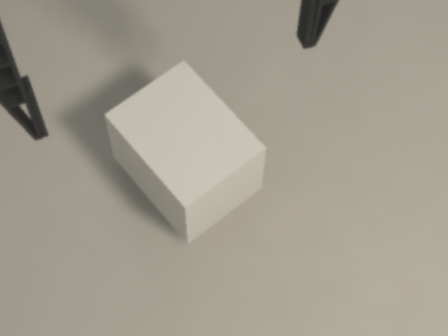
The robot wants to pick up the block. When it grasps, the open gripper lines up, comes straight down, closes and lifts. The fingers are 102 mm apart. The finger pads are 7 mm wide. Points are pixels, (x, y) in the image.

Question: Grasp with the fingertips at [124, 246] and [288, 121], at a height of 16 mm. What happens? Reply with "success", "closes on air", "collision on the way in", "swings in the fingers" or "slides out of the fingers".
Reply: success
